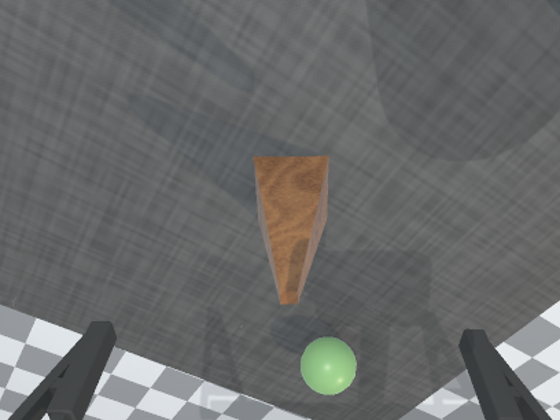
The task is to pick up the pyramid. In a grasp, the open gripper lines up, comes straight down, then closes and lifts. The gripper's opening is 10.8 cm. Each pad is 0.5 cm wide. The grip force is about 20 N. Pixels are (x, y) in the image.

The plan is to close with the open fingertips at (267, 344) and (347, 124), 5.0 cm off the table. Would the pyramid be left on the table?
No.
